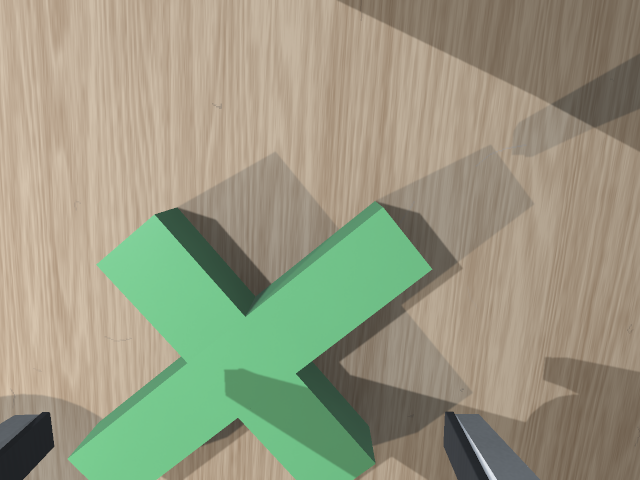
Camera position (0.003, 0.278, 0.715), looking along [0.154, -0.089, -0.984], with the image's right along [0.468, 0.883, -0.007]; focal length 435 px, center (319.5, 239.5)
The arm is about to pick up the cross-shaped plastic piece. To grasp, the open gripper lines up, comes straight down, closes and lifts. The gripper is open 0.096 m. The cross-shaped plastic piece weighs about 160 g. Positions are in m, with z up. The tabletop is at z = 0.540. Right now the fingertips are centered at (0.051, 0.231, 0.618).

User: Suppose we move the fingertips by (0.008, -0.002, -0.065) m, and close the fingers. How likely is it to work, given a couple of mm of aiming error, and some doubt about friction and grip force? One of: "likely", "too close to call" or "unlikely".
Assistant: likely
